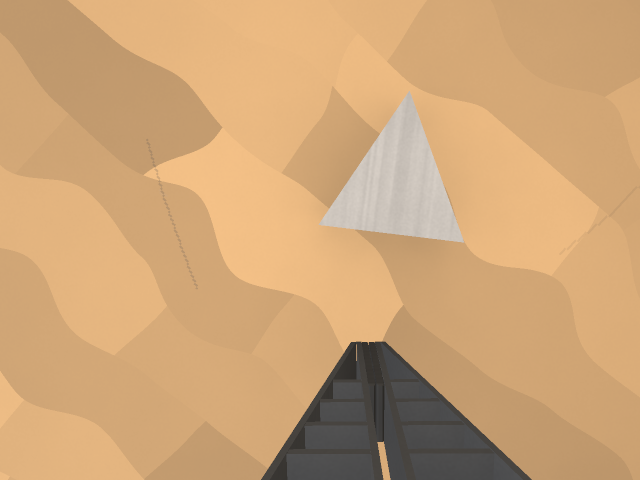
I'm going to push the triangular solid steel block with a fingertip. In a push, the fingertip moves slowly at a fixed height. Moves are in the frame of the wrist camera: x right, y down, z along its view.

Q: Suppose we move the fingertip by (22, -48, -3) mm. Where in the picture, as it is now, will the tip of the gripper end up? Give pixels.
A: (443, 204)

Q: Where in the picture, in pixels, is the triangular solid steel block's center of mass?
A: (392, 188)

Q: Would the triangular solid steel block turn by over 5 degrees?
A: Yes

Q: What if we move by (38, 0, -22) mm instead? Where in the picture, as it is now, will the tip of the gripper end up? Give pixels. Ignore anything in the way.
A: (524, 387)
